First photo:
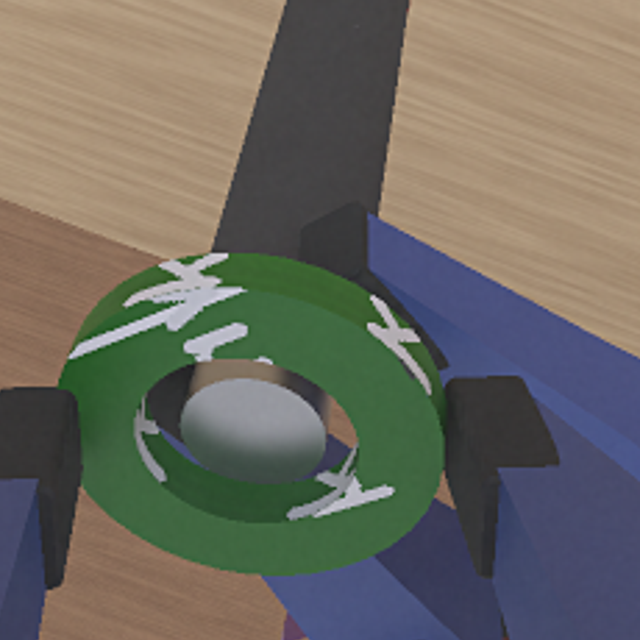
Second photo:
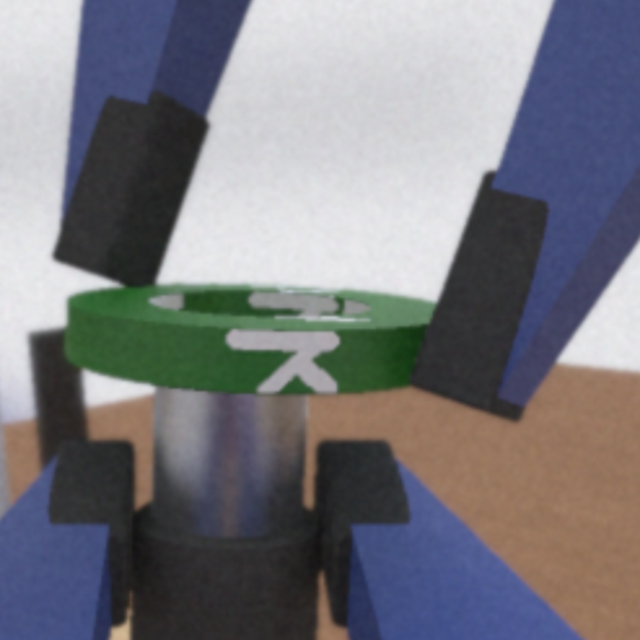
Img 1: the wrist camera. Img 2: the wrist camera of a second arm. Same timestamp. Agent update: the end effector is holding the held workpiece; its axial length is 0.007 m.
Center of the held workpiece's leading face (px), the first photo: (254, 406)
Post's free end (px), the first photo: (252, 434)
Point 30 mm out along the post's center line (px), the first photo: (208, 635)
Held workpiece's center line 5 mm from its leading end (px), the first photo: (247, 435)
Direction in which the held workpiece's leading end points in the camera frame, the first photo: [0.17, -0.64, 0.75]
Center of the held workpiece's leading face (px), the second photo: (257, 359)
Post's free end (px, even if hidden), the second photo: (231, 365)
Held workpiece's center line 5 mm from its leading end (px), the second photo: (258, 316)
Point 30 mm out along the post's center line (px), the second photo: (240, 94)
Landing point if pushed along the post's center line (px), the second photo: (257, 360)
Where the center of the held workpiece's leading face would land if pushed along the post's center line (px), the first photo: (254, 405)

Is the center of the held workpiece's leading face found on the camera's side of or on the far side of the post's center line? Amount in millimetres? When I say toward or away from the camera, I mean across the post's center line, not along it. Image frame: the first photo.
5 mm to the camera's side

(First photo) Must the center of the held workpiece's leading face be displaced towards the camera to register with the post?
No

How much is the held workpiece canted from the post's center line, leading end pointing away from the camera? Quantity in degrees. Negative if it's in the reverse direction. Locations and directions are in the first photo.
0
